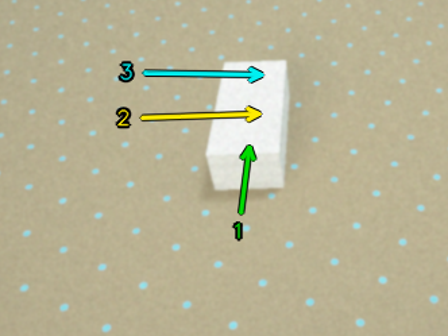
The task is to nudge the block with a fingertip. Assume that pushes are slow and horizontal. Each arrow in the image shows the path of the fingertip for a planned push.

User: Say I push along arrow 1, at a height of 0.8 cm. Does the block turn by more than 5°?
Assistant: No

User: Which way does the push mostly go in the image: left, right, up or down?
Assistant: up

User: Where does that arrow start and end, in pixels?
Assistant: From (241, 212) to (249, 147)
